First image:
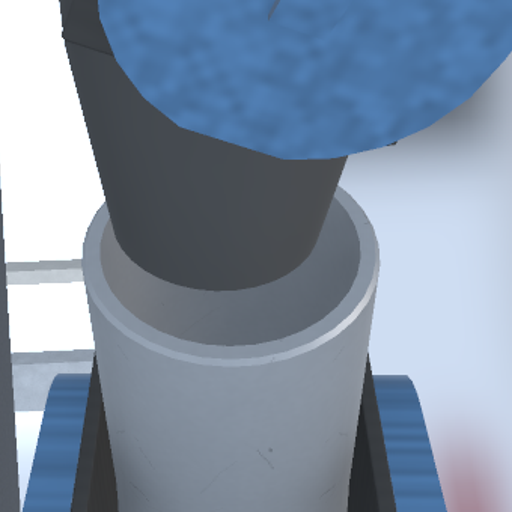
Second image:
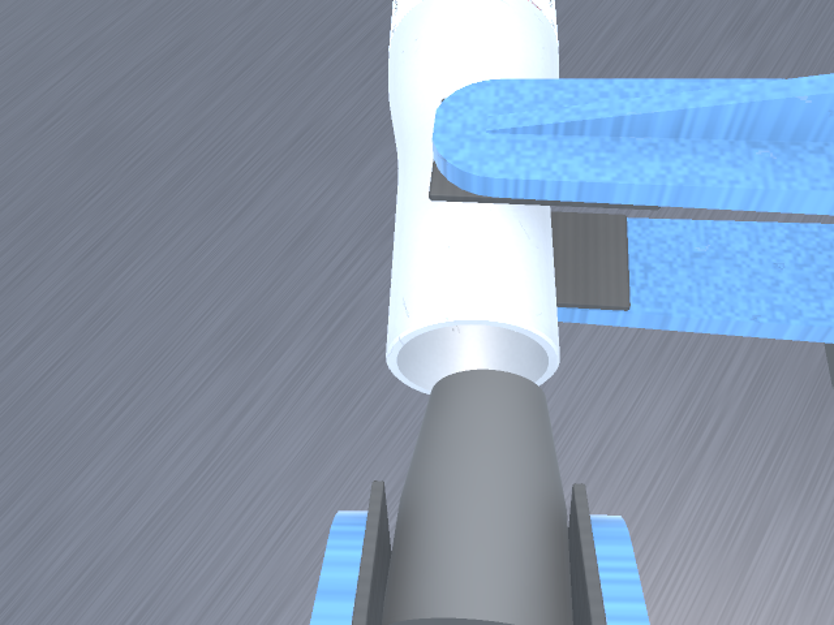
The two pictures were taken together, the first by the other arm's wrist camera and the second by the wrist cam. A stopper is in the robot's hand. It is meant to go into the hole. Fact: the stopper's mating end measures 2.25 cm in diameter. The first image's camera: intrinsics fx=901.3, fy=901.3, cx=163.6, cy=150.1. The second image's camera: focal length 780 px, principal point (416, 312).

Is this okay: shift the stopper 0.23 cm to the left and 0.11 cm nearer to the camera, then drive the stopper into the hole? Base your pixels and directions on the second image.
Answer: Not yet. Swing the stopper's back end 3.0° to the right and 2.9° further from the camera, pivoting on its tip. Then make that move, and push it straight in.
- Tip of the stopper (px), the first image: (215, 216)
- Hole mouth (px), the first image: (228, 242)
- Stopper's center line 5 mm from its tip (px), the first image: (217, 168)
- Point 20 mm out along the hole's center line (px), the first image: (226, 50)
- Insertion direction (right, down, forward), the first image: [0.05, 0.77, 0.63]
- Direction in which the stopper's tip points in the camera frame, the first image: [0.00, 0.81, 0.59]
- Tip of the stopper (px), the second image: (488, 399)
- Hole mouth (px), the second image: (472, 363)
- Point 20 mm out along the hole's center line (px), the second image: (471, 492)
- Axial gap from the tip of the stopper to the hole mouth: 0.53 cm
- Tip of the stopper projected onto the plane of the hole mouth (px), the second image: (487, 367)
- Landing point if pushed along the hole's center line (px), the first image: (216, 261)
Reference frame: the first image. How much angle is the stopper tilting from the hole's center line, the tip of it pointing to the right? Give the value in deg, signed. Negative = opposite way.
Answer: -2.9
